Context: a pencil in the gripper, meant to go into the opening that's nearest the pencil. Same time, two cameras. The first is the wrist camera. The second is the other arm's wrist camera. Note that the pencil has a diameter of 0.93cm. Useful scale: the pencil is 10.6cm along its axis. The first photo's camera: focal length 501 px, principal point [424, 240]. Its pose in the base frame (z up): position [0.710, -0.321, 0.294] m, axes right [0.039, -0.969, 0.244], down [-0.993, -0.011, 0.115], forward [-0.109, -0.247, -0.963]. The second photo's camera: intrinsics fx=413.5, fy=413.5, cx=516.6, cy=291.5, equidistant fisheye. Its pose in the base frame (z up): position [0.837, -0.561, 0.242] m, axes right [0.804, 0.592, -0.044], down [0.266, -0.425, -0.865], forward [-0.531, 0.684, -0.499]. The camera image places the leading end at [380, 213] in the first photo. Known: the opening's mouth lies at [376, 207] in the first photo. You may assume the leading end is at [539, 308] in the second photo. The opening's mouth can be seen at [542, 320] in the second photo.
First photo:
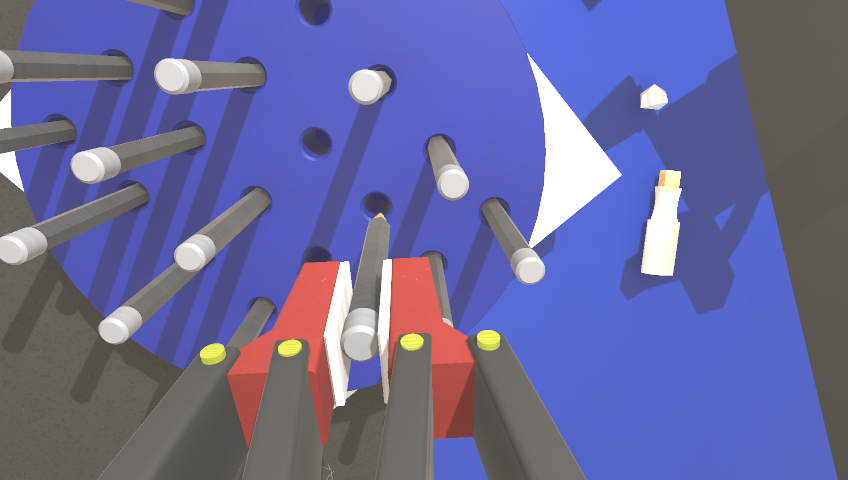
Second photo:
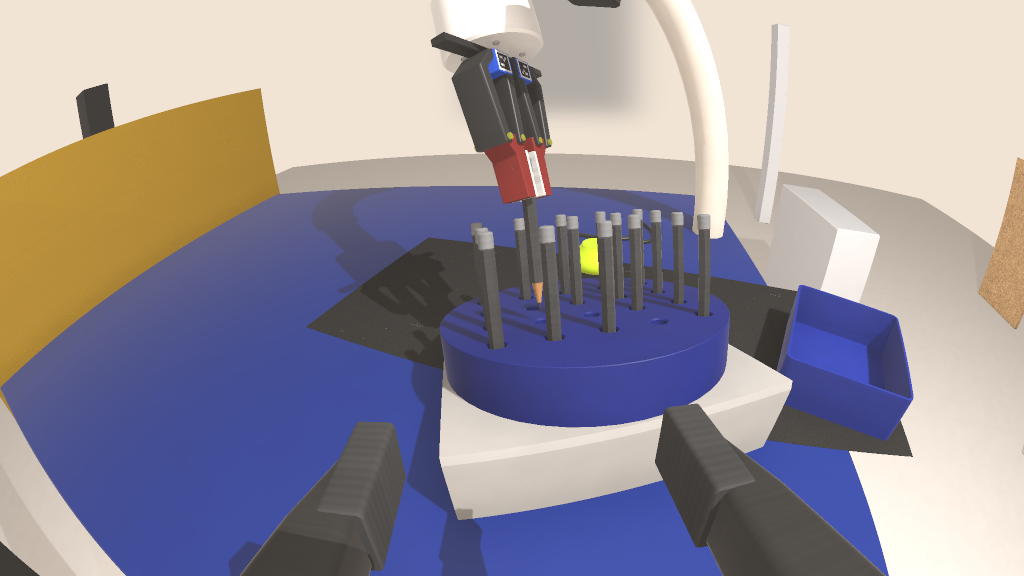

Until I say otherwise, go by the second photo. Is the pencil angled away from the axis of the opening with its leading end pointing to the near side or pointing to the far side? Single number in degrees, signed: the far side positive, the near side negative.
0

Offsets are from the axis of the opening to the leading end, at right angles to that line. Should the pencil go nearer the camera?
No

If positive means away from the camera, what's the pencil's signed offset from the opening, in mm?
-2.0 mm

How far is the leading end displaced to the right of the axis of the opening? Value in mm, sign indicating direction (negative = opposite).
-1.3

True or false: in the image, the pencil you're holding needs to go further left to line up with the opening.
False
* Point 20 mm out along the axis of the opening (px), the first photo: [373, 219]
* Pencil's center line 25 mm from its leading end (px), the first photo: [377, 231]
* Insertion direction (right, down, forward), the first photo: [-0.03, -0.32, 0.95]
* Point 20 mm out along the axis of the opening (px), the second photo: [540, 294]
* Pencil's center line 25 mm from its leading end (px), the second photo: [536, 274]
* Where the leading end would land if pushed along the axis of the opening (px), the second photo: [541, 321]
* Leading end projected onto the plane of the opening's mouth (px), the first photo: [381, 207]

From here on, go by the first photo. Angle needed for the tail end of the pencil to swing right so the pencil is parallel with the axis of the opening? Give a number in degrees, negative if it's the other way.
-1

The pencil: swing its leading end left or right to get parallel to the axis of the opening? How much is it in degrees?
1 degree right

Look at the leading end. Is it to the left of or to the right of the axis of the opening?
Right
